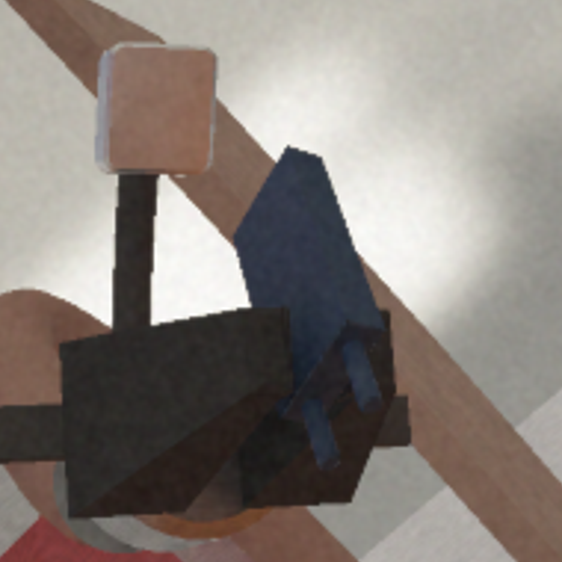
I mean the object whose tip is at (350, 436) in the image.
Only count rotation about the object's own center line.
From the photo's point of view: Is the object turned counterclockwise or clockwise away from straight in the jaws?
clockwise
